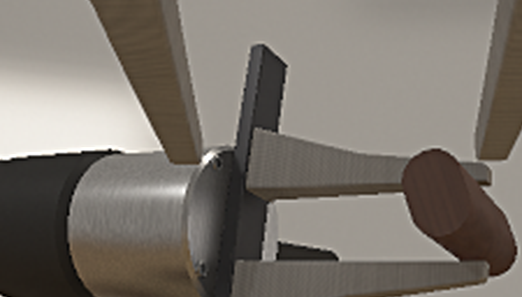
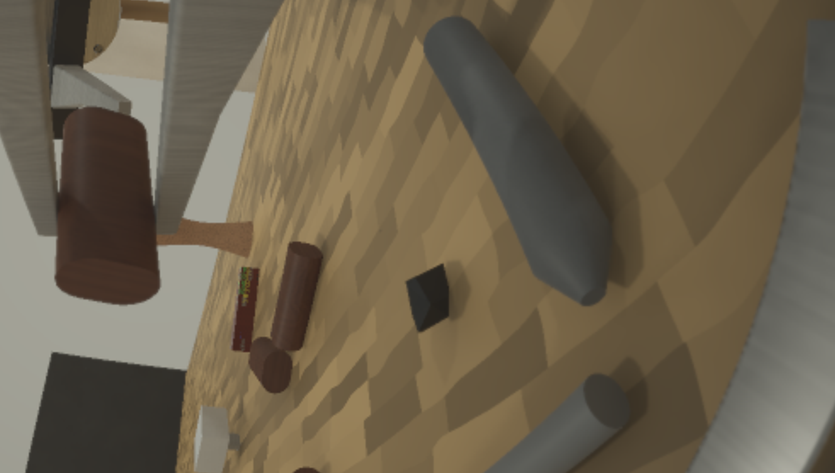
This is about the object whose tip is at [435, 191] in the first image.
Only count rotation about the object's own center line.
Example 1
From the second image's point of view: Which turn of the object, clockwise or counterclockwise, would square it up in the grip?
counterclockwise
